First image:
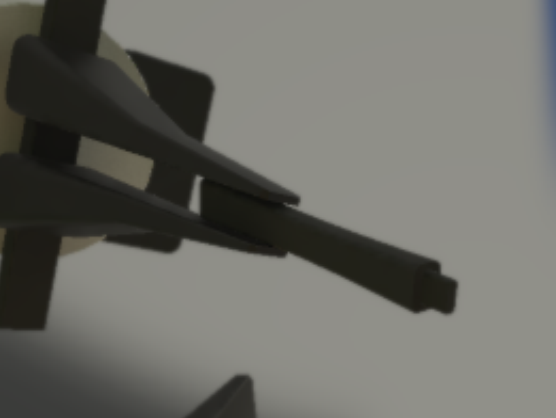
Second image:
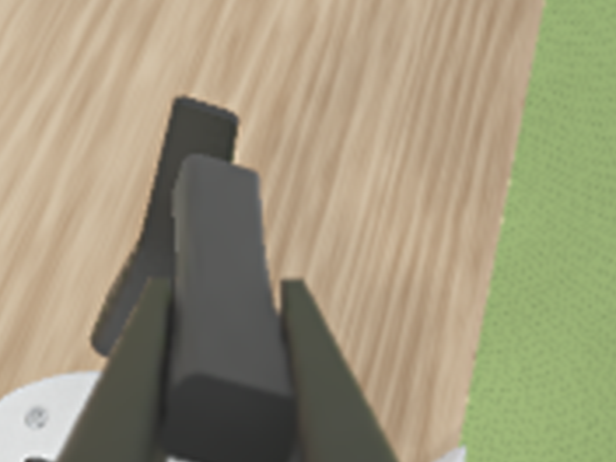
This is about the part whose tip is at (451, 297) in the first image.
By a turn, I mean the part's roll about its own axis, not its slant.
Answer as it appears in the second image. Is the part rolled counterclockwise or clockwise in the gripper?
Clockwise
